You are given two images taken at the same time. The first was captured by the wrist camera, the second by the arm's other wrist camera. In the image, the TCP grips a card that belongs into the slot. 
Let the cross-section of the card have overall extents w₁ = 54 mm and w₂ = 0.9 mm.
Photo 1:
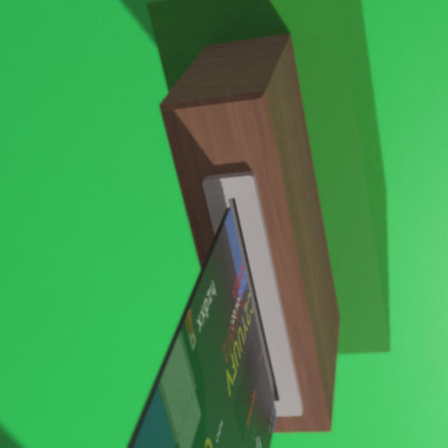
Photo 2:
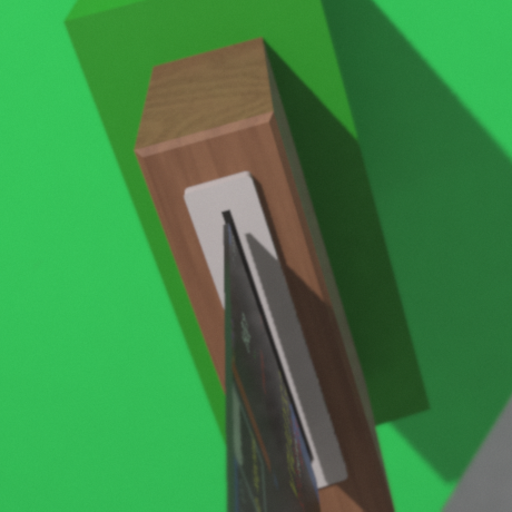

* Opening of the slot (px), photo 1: (255, 305)
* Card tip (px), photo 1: (253, 315)
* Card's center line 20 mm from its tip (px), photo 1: (236, 378)
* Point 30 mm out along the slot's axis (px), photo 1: (230, 403)
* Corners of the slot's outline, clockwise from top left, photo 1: (228, 202), (235, 201), (279, 397), (273, 398)
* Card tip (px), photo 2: (272, 359)
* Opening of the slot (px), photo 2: (272, 347)
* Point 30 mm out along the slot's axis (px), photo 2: (282, 468)
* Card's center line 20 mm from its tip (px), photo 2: (280, 439)
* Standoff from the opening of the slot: 4 mm
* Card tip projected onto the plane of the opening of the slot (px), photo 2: (271, 347)
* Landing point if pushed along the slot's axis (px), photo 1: (255, 305)

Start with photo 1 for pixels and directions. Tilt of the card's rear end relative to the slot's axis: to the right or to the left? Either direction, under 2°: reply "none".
none

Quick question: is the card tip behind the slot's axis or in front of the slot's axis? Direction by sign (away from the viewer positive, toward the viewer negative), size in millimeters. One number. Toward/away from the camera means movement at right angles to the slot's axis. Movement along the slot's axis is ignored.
0
